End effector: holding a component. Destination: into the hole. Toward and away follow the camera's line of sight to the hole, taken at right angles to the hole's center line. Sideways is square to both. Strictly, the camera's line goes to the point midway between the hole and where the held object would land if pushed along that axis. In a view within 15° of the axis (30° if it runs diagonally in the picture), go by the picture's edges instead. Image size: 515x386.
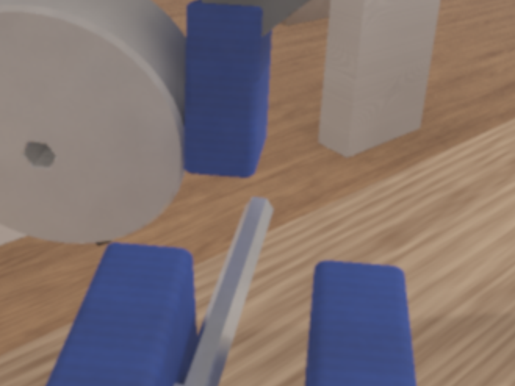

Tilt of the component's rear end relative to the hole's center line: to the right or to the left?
Left
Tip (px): [259, 206]
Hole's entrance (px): [38, 155]
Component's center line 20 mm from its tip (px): [225, 306]
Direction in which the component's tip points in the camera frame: [0.19, -0.49, 0.85]
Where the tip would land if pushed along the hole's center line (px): [260, 204]
